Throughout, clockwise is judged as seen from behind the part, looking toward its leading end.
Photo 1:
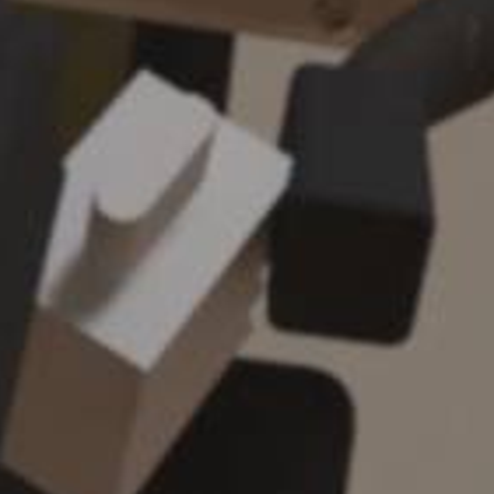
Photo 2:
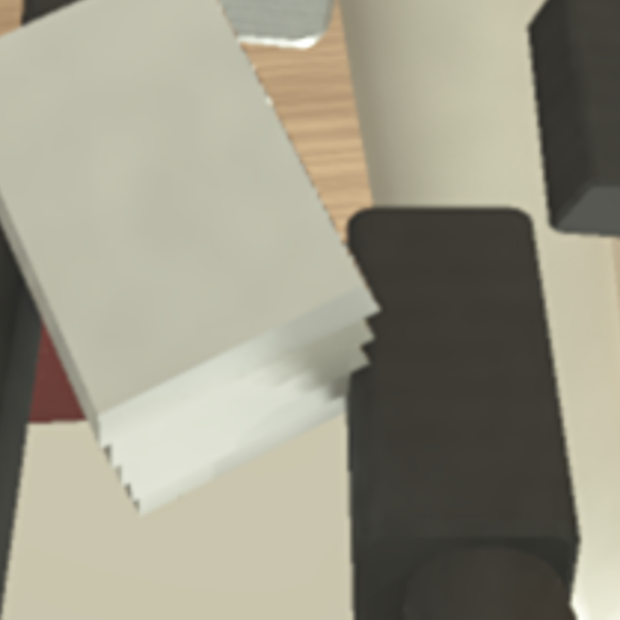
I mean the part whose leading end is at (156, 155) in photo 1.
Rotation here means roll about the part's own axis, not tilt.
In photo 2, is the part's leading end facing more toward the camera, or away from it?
Away
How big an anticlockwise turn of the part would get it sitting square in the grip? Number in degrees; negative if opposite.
-26
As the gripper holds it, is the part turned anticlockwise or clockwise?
Anticlockwise
